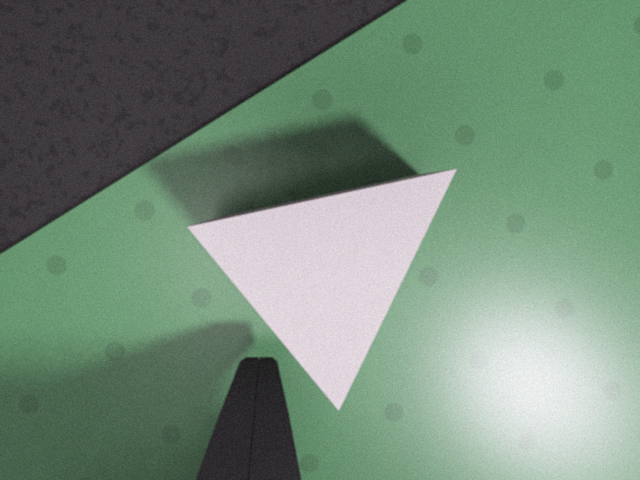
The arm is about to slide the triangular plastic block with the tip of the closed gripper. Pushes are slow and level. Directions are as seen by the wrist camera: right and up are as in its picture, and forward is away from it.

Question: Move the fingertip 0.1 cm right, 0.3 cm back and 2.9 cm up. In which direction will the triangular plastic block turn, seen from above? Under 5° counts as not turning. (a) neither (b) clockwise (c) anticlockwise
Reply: b

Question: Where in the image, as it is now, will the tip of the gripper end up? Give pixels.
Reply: (264, 246)

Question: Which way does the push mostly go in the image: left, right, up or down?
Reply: up

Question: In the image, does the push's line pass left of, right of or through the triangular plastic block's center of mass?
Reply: Left of it

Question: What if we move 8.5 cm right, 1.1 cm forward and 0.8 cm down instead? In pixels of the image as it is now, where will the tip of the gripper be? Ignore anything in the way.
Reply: (584, 385)
